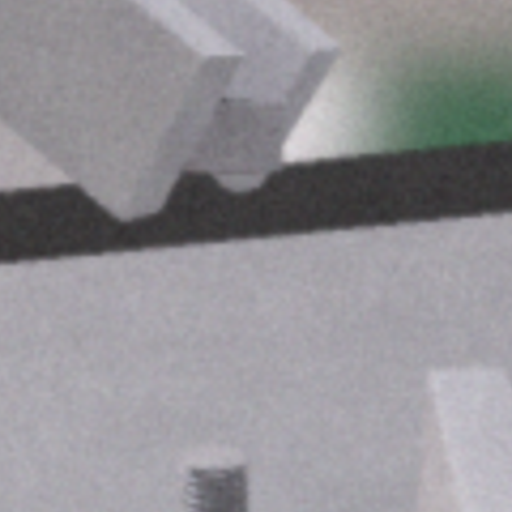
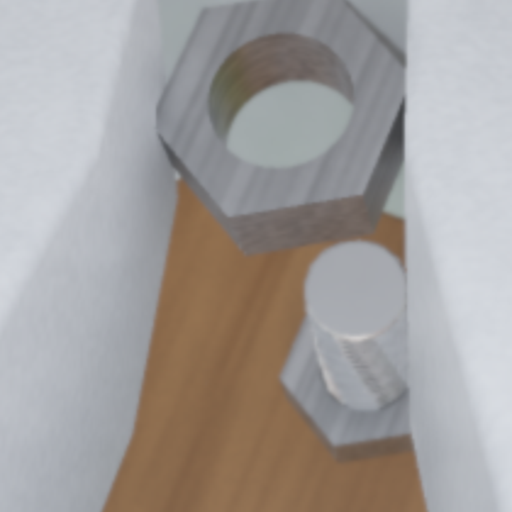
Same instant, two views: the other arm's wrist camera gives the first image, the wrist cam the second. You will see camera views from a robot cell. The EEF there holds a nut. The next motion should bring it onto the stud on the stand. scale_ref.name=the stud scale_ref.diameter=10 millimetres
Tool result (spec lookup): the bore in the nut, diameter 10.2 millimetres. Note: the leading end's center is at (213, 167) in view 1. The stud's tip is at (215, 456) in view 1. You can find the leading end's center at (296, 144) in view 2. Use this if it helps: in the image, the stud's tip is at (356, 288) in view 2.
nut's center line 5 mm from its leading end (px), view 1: (214, 128)
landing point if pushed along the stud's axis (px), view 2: (327, 304)
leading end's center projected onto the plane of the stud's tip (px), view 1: (216, 448)
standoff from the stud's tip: 39.4 mm
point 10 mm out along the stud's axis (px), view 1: (214, 388)
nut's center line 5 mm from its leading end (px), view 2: (287, 118)
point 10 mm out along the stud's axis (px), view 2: (351, 254)
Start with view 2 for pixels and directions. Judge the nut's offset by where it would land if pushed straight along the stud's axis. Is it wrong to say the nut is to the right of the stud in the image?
Yes
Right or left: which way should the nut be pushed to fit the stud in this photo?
It should be pushed to the right.
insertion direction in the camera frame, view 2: [-0.03, 0.40, 0.92]
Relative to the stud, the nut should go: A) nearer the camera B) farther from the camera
B
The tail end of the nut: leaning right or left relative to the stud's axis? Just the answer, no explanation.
left
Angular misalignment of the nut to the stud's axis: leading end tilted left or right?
right
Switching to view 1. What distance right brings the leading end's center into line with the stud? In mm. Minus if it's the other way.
-0.1
